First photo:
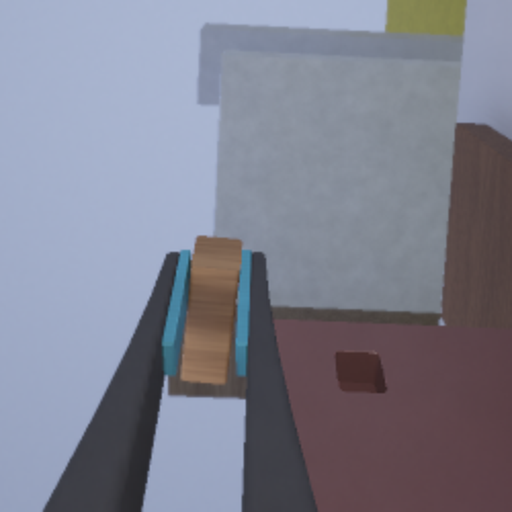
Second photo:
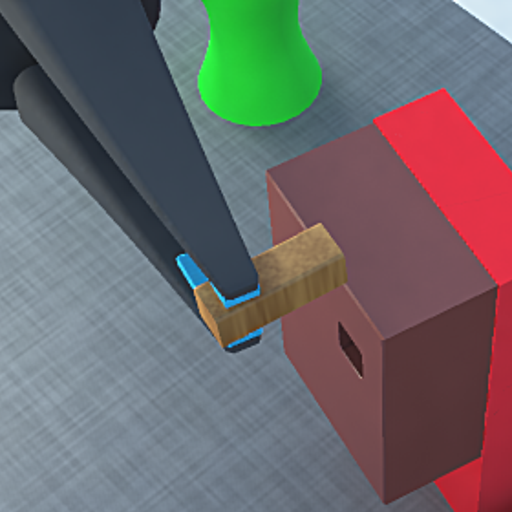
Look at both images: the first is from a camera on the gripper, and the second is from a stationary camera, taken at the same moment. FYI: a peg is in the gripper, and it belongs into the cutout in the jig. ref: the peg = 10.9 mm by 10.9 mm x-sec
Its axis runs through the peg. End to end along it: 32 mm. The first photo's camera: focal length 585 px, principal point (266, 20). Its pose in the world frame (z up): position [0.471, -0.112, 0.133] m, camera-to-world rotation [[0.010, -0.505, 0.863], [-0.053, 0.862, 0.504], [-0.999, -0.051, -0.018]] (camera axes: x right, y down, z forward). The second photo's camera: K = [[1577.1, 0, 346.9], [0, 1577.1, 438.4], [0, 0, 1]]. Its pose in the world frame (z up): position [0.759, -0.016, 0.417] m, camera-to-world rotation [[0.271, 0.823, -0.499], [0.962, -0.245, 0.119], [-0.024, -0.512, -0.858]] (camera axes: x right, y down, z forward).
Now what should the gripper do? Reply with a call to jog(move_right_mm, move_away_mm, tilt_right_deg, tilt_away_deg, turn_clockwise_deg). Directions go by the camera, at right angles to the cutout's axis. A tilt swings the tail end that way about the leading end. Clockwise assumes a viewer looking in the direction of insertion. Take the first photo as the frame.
jog(37.7, 5.4, -3, -1, 0)
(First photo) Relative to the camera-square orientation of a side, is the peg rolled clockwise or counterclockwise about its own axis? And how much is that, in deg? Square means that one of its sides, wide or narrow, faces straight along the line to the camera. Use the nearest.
0°
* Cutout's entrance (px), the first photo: (360, 370)
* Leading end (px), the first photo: (205, 363)
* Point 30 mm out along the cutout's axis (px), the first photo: (373, 269)
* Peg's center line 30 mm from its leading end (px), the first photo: (217, 258)
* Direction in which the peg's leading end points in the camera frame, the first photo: [-0.11, 0.96, 0.27]
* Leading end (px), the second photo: (333, 252)
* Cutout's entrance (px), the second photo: (350, 350)
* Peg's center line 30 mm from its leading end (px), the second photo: (214, 315)
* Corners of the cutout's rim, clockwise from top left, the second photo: (338, 319), (361, 354), (362, 380), (339, 346)
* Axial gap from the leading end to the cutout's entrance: 2.3 mm
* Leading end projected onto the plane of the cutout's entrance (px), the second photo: (342, 248)
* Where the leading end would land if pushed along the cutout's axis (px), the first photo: (205, 370)
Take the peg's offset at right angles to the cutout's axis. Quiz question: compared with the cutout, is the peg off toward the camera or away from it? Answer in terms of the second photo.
Toward it
